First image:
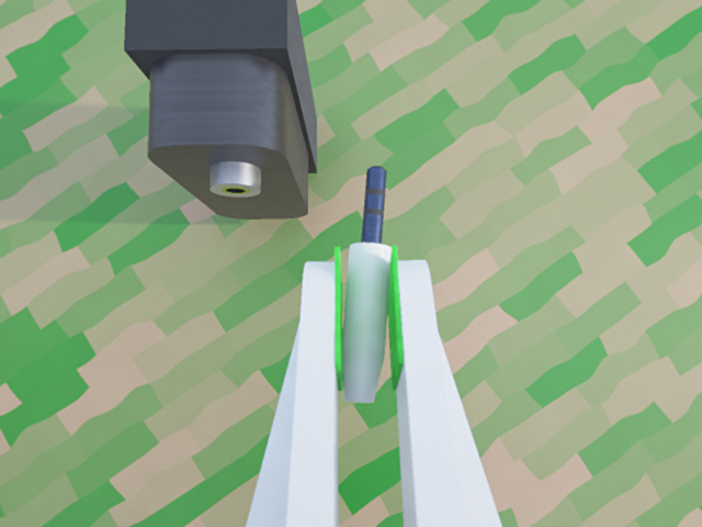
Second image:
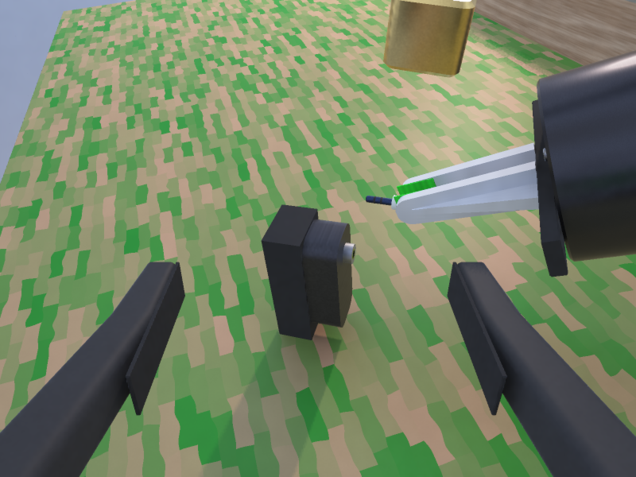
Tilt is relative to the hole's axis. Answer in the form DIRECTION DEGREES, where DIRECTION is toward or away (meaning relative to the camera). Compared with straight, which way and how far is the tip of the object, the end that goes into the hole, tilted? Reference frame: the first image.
away 2
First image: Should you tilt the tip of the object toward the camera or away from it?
toward
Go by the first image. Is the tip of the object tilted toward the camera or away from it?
away
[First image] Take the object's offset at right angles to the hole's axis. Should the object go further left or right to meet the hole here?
left
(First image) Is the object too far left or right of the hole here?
right
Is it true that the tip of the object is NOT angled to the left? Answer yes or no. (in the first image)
yes
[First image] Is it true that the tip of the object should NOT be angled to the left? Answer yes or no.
no
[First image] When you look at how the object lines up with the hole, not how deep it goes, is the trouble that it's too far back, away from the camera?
No
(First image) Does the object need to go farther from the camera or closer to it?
Farther from the camera, by 16.0 mm.
